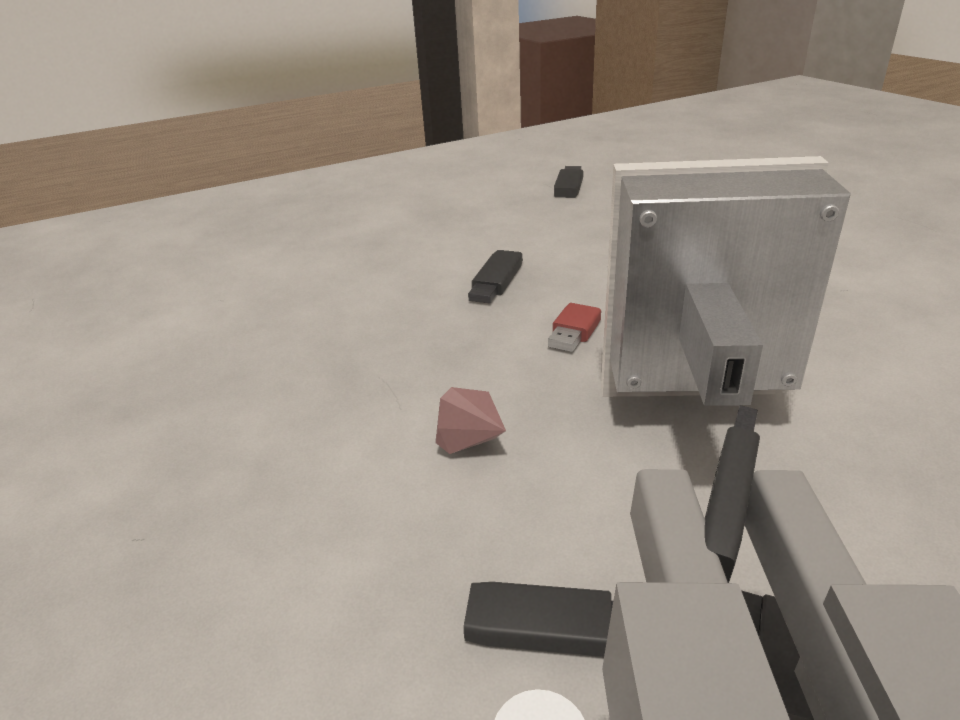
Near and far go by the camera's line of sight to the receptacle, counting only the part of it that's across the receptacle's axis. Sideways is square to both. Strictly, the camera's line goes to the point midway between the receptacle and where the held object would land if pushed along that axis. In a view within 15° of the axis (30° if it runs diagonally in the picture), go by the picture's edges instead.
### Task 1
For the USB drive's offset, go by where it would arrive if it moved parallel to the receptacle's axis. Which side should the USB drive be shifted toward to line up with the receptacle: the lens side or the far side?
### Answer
the far side

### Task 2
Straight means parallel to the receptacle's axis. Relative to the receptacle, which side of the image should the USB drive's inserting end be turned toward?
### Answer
Left

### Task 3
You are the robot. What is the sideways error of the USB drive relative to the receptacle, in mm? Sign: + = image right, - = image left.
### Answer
-2.5 mm

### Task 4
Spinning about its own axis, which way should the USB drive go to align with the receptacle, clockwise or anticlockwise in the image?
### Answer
It should go anticlockwise.

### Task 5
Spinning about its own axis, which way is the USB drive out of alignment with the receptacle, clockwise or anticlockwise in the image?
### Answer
It's out clockwise.

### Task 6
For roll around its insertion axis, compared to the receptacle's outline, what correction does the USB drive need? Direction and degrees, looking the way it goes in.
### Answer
Counterclockwise 3°
